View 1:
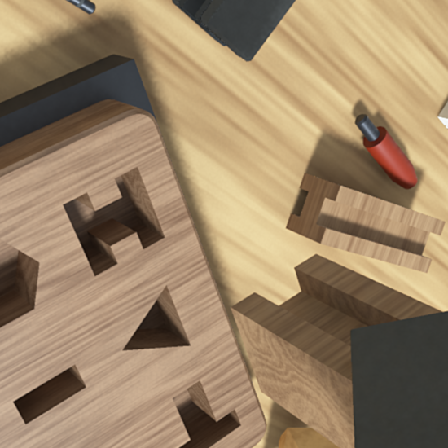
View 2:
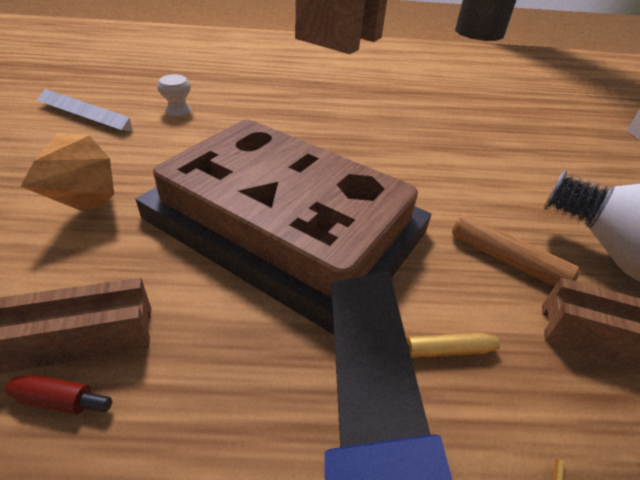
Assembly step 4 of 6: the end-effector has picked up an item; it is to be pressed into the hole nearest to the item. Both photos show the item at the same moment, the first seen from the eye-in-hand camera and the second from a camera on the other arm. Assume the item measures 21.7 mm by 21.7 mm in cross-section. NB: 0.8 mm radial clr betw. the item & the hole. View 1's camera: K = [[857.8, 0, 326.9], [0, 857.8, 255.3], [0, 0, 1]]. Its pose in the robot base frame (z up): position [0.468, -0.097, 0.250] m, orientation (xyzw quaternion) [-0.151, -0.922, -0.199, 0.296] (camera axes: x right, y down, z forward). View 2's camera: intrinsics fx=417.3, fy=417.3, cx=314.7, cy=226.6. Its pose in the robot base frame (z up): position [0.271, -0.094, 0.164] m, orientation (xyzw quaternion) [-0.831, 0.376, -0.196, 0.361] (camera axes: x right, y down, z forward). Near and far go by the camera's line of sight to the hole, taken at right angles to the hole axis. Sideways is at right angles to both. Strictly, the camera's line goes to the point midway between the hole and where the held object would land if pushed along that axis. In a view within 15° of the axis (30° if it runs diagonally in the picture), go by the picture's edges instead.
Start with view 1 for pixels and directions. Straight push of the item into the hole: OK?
Yes. It's lined up and straight, so guide it straight in.
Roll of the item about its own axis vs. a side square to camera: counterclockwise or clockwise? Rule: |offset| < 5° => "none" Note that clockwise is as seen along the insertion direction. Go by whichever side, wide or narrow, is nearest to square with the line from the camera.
Clockwise
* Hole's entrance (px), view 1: (116, 221)
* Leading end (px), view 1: (288, 322)
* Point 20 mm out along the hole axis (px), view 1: (148, 240)
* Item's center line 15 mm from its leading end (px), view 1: (333, 348)
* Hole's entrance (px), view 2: (322, 222)
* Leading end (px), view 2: (339, 38)
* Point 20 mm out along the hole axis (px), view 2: (325, 188)
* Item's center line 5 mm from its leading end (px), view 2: (340, 23)
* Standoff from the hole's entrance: 84.1 mm
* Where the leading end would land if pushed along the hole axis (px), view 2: (323, 222)
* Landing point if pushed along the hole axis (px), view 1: (115, 221)
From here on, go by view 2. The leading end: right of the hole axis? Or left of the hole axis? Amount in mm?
Right, 0.1 mm
